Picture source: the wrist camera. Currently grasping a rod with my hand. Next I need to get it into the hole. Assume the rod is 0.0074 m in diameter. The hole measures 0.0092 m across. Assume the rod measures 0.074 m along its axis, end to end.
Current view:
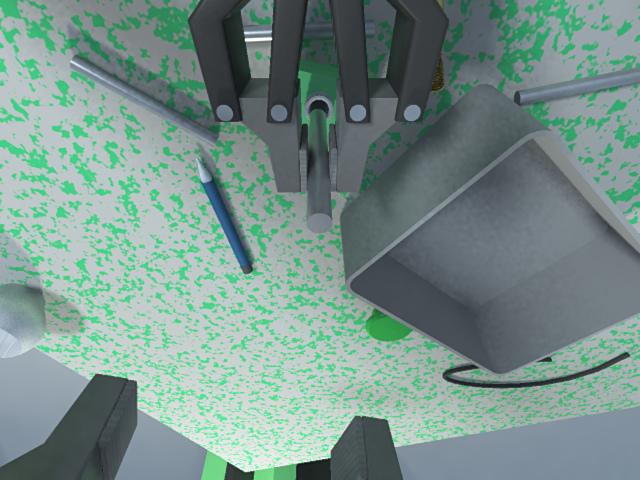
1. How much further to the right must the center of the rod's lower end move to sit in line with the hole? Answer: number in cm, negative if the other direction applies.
0.1
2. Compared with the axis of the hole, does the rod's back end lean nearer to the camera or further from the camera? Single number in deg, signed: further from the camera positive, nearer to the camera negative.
2
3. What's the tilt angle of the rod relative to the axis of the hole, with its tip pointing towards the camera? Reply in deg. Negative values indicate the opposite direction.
2
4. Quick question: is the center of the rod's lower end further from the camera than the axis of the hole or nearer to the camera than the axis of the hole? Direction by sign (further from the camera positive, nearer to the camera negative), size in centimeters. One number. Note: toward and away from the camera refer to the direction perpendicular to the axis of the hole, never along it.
0.0
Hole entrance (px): x=319, y=109
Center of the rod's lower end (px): x=317, y=117
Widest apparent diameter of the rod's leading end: 17 px
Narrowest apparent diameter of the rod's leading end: 16 px
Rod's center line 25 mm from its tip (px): x=318, y=143
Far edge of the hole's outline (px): x=319, y=119
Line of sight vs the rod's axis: 22°
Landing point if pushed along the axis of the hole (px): x=317, y=109
